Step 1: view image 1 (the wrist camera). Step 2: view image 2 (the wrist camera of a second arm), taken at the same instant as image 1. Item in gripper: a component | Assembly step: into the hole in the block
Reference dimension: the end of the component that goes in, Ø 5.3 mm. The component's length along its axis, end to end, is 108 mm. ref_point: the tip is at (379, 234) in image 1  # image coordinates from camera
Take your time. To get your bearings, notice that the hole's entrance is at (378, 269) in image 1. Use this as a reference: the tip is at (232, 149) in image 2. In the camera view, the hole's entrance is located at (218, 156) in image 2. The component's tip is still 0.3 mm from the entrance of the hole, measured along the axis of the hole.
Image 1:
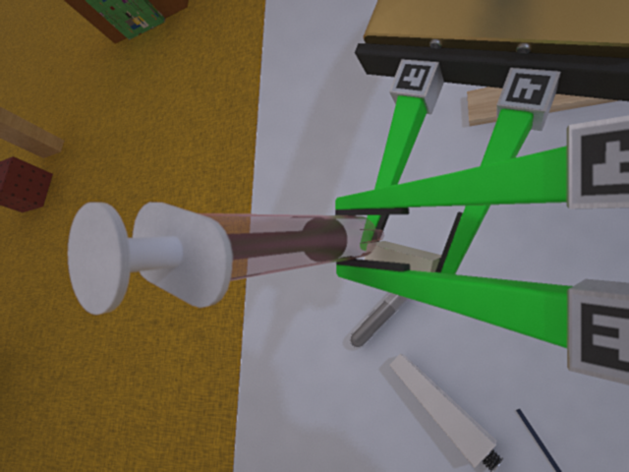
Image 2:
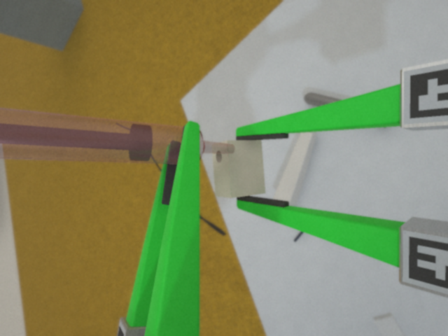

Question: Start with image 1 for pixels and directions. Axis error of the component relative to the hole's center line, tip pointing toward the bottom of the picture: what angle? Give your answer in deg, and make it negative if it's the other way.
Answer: 2
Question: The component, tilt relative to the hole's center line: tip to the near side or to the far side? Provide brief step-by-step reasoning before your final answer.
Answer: Tip at (379, 234)
50 mm back along its center line: (304, 240)
If it were straight, that would be at (317, 242)
The difference has a component of 11.8 px to the far side
At about 2.98 px/mm, that's 11.8 / 2.98 = 4.0 mm
Its rear end leans asin(4.0 / 50) = 5° that way, so its tip points to the near side
Final answer: Near side
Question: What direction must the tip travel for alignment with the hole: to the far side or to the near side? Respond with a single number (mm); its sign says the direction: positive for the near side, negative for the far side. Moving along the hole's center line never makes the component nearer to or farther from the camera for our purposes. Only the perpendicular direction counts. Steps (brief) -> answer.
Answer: Image 1: tip at (379, 234), hole at (378, 269)
Image 2: tip at (232, 149), hole at (218, 156)
Let g be the gap along the axis, d the offset away from image 1's camera, and s the offset downward in image 1
s ≈ -13.2 mm
In image 1 it looks -5.0 mm out along the axis: 0.37 g + 0.92 d + 0.11 s = -5.0
In image 2 it looks -6.2 mm out along the axis: 0.88 g + 0.24 d + 0.41 s = -6.2
Solving: g = 0.2 mm, d = -3.9 mm
Final answer: -3.9
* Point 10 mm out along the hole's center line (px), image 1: (369, 272)
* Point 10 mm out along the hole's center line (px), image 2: (200, 157)
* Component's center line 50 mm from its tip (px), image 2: (111, 140)
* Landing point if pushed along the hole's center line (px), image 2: (232, 148)
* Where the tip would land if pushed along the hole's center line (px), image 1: (379, 234)
